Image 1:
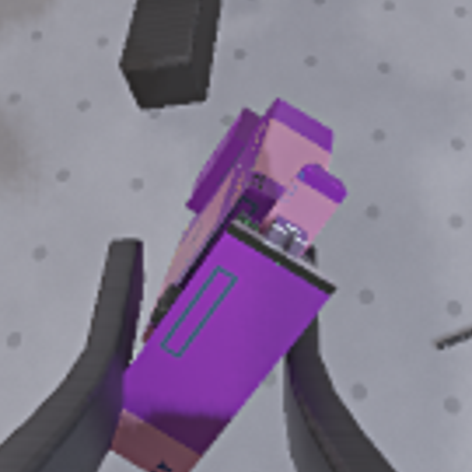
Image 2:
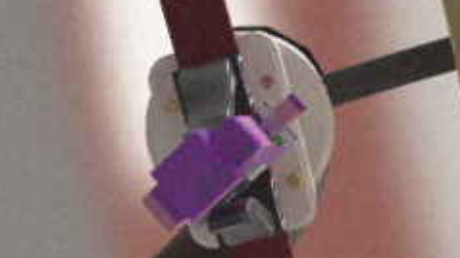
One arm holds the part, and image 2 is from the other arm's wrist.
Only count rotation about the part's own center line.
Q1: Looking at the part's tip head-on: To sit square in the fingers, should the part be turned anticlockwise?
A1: no
